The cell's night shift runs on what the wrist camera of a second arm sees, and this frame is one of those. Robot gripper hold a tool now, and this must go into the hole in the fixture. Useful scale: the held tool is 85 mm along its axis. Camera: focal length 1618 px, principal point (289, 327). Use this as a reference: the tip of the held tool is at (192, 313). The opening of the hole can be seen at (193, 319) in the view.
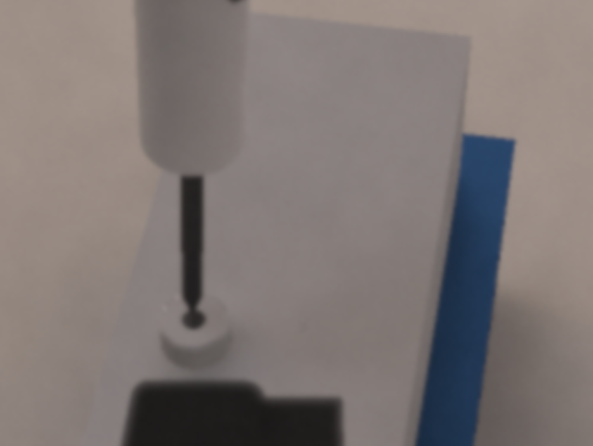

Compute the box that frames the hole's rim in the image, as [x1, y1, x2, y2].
[181, 309, 205, 329]

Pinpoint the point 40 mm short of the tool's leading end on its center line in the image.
(192, 84)

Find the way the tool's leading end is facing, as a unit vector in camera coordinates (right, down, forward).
[-0.05, 0.58, 0.81]

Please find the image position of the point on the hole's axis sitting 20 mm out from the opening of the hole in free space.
(180, 218)

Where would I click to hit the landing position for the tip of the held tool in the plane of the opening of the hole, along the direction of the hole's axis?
(193, 320)

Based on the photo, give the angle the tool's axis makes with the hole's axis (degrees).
4 deg
